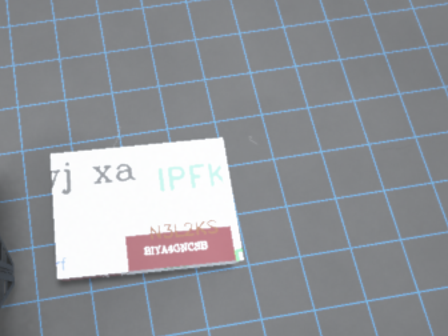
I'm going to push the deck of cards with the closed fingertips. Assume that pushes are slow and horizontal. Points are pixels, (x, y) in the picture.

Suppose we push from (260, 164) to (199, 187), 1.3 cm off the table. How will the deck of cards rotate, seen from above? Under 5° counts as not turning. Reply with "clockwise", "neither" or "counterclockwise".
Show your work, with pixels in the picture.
In the picture, it goes mostly left.
The center of mass is at (143, 209).
The push's line passes through the center of mass.
Pushing left, through the center of mass, slides it with almost no turn.
Answer: neither
